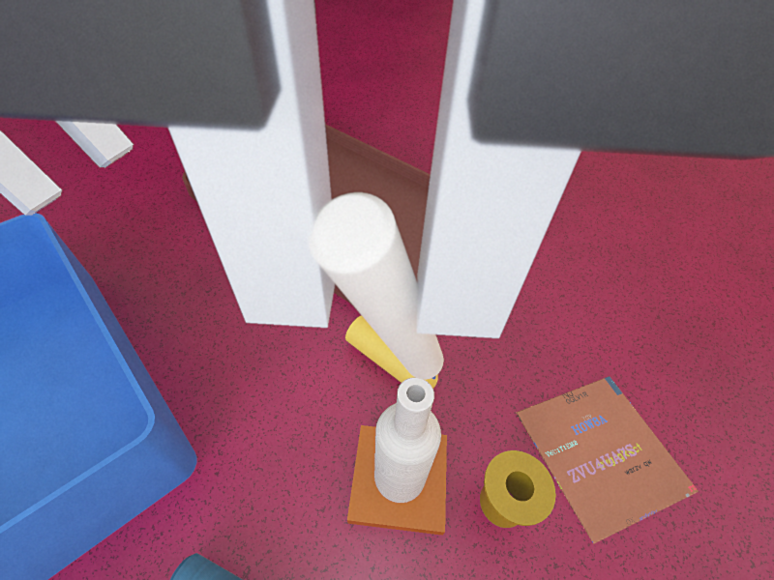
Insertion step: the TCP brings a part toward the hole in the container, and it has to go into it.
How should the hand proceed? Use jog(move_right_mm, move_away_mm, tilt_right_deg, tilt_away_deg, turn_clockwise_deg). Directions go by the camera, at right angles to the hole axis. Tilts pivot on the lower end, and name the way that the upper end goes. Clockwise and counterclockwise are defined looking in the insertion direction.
jog(-4.5, -3.2, 8, 20, 0)
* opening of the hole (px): (415,393)
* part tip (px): (434,377)
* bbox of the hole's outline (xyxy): [406, 384, 425, 402]
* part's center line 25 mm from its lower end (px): (424,361)
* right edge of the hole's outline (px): (425,395)
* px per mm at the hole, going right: 3.1
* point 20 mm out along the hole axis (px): (421,363)
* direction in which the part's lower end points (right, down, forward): [0.20, 0.34, 0.92]
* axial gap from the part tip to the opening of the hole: 7.4 mm
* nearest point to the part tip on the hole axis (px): (418,383)
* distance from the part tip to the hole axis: 5.5 mm
